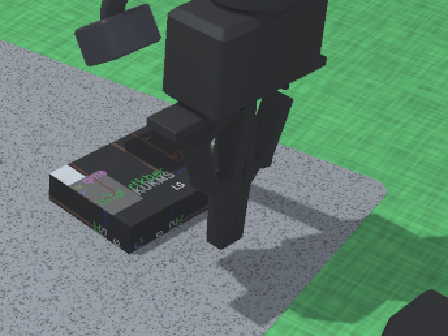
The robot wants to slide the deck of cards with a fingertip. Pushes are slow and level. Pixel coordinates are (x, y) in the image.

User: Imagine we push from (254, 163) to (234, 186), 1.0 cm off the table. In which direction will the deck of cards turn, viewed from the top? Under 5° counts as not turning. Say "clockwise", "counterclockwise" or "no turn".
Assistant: clockwise
